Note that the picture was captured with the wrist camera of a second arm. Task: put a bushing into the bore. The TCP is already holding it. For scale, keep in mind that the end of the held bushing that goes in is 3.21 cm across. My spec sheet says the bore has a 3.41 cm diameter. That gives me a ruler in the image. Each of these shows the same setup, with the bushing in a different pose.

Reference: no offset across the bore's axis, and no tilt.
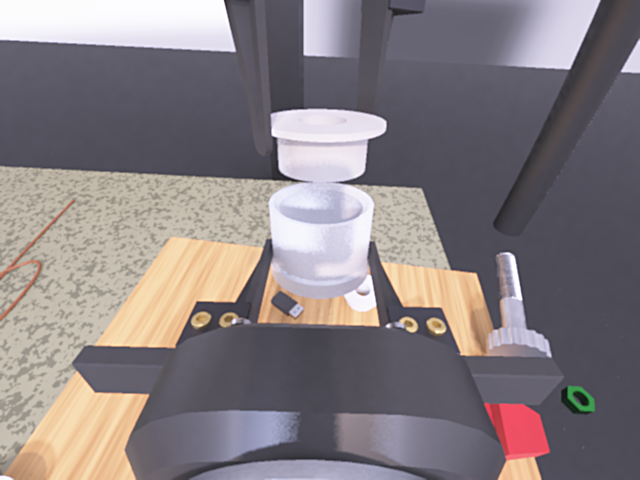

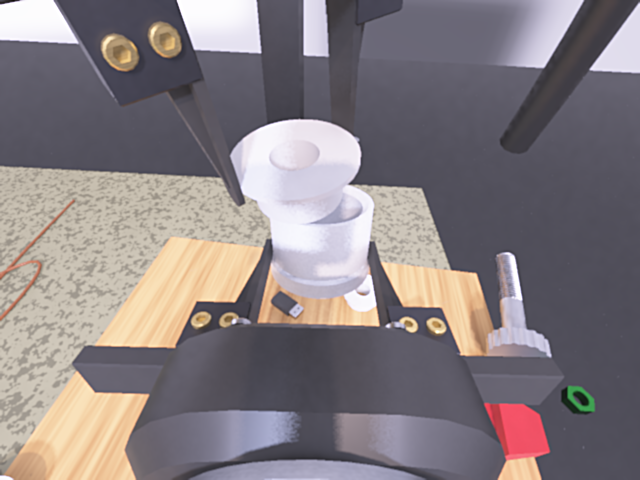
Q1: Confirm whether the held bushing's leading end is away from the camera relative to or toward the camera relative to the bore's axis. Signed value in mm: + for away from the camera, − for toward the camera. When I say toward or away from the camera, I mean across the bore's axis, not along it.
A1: -6.1

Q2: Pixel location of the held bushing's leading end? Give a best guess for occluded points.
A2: [299, 192]

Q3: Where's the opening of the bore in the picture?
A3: [321, 201]

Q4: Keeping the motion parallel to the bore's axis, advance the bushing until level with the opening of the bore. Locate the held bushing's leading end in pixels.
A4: [300, 208]

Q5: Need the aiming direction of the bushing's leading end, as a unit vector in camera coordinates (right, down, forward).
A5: [0.06, 0.62, 0.78]

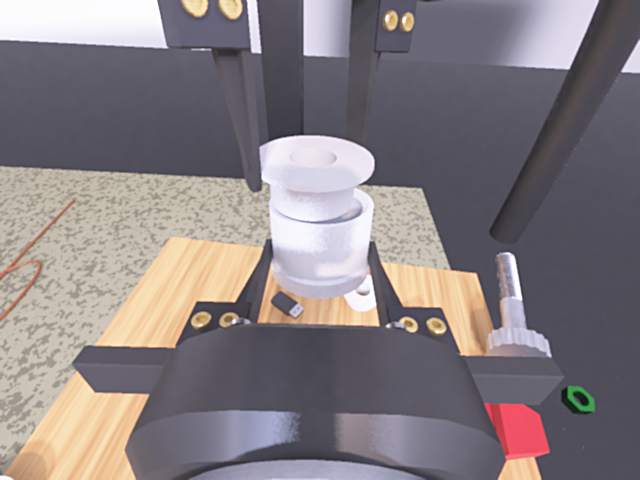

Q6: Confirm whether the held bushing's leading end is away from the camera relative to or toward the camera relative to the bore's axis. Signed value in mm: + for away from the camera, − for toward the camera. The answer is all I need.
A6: -2.3

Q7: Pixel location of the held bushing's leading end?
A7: [312, 197]

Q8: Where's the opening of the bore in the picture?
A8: [321, 201]

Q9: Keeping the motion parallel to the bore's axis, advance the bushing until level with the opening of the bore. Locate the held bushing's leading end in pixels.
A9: [312, 203]

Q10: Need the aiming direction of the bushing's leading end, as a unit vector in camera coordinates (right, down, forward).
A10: [-0.03, 0.78, 0.63]

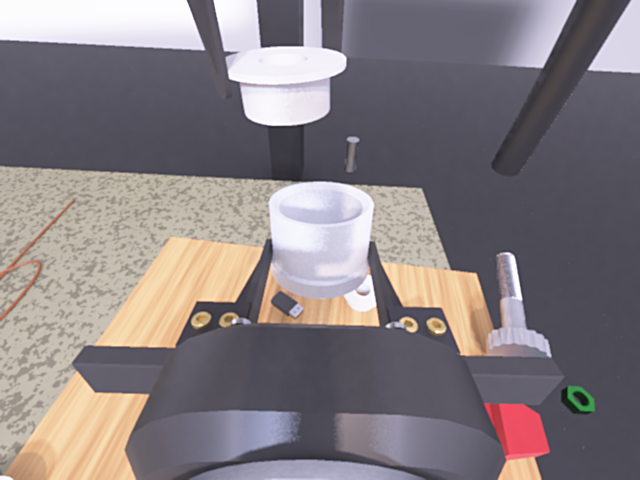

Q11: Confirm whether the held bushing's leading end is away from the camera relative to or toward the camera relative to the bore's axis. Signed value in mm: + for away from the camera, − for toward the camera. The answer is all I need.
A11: 14.4

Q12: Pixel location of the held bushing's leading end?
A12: [287, 108]

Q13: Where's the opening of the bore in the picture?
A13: [321, 201]

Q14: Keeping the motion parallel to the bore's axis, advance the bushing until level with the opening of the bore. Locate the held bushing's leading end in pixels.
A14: [290, 187]

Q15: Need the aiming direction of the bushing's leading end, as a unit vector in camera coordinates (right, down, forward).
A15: [0.02, 0.73, 0.68]

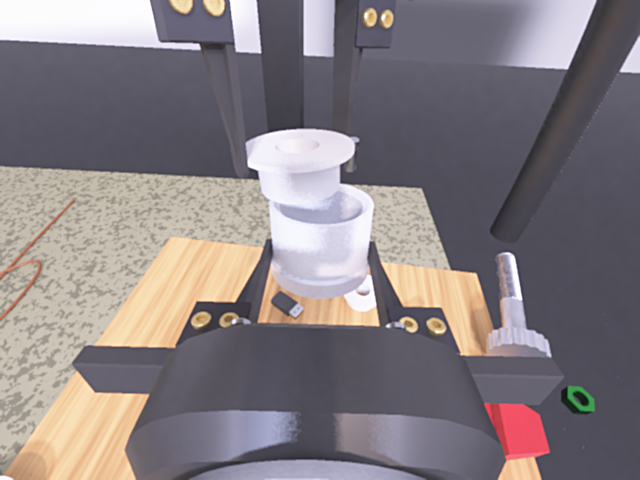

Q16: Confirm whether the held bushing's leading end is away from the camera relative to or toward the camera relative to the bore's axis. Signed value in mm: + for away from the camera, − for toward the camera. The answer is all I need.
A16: 6.6

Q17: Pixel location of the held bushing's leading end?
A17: [300, 185]

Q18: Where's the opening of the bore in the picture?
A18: [321, 201]

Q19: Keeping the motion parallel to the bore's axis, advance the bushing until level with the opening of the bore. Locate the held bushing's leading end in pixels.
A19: [300, 194]

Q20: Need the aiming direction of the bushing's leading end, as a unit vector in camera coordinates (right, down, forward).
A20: [0.04, 0.81, 0.58]

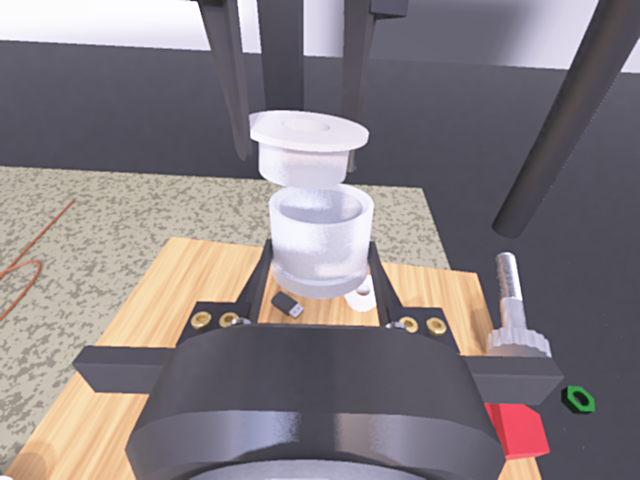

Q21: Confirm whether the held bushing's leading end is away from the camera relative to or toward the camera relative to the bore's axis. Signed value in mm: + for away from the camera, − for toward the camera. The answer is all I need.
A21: -1.0

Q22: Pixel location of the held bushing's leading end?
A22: [302, 170]

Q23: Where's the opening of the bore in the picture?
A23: [321, 201]

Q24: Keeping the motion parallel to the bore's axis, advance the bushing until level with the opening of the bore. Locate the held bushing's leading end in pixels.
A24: [303, 202]

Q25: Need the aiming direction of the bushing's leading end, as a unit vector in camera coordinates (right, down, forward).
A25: [-0.10, 0.82, 0.56]
